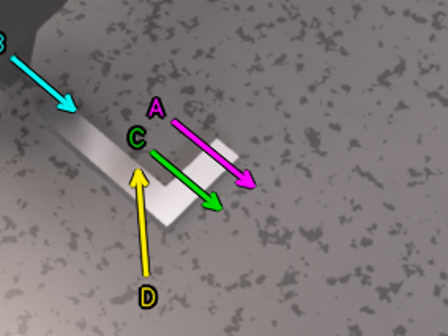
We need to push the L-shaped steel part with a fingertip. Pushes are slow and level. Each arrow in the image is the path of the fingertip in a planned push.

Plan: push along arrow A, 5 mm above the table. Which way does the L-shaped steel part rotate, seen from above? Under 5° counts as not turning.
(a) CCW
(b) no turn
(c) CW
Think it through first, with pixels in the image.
The push goes from (174, 122) to (252, 185).
In the image, it goes mostly right.
The center of mass is at (137, 166).
The push's line passes above the center of mass.
Pushing right, above the center of mass, turns it clockwise.
Answer: c
